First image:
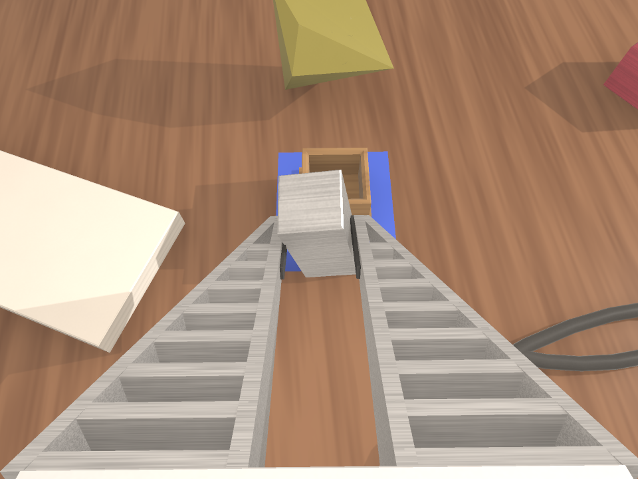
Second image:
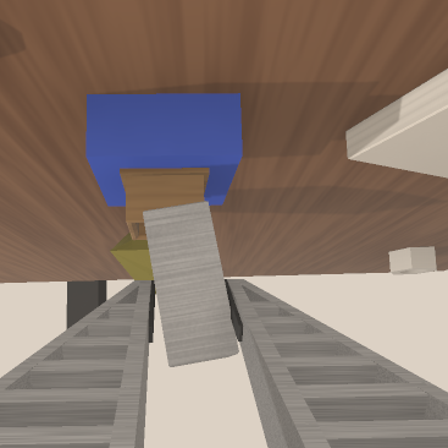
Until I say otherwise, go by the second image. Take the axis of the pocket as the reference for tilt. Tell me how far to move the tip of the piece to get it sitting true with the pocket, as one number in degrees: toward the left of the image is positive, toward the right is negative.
-9°

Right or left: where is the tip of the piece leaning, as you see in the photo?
left

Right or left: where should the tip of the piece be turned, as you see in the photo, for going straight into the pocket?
right

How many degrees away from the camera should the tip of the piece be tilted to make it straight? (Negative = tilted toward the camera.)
-5°

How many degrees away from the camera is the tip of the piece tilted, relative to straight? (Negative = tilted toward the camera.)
5°

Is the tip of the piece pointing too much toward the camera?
No

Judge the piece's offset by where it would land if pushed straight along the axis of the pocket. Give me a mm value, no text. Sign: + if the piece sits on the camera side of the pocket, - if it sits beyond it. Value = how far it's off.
38.8

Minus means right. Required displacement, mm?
3.2 mm

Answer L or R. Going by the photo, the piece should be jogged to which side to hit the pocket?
L

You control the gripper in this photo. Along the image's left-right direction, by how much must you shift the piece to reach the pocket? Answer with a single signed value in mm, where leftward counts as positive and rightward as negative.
+3.2 mm
